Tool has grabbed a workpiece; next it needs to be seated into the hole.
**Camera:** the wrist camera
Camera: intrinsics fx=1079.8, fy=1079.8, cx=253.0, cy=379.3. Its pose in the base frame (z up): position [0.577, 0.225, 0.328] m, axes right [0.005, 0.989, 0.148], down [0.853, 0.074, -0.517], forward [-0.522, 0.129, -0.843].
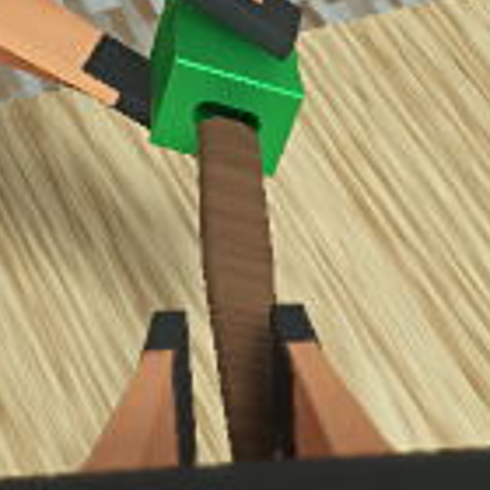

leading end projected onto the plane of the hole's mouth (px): x=226, y=118
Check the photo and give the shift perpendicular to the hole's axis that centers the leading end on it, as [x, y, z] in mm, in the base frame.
[0.2, 0.0, -0.7]
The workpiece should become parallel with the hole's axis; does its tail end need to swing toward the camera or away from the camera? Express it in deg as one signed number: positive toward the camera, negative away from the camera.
0
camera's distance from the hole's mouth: 23.7 cm
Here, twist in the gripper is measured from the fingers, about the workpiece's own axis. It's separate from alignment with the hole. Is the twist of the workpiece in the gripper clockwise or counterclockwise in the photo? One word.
clockwise
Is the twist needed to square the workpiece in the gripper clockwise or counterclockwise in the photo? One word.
counterclockwise
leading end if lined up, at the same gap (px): x=226, y=129
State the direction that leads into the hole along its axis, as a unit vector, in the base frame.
[-0.95, 0.00, -0.31]
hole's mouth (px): x=226, y=121
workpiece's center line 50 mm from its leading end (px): x=238, y=261
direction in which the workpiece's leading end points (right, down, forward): [-0.06, -0.65, 0.76]
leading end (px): x=227, y=126
